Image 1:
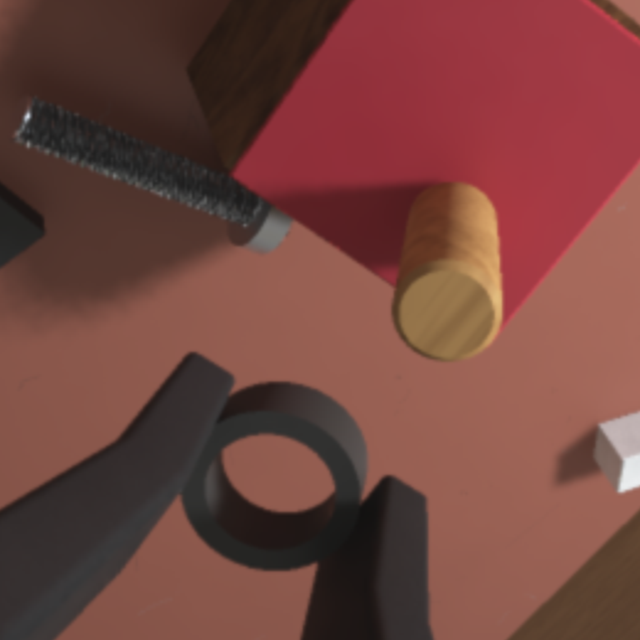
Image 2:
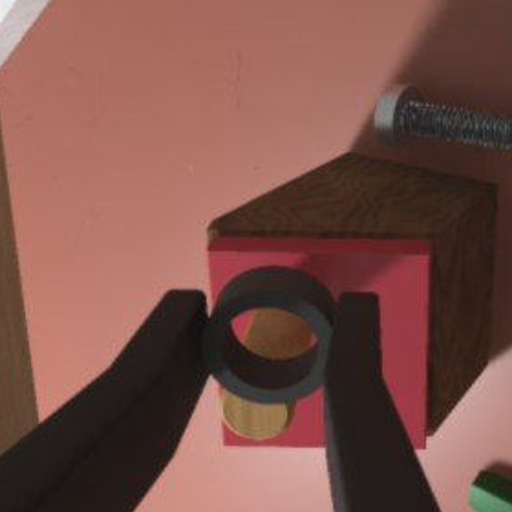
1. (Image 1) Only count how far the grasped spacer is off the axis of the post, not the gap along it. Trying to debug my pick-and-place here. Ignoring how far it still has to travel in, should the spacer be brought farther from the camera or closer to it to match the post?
Closer

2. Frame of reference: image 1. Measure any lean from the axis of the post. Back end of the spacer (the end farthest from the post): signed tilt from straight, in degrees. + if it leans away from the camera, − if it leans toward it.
-2.1°

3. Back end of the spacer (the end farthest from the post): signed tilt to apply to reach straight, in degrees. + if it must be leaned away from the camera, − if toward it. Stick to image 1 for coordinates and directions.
2.1°

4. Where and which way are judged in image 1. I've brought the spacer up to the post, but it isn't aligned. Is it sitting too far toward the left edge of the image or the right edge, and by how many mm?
The left edge, 21.7 mm
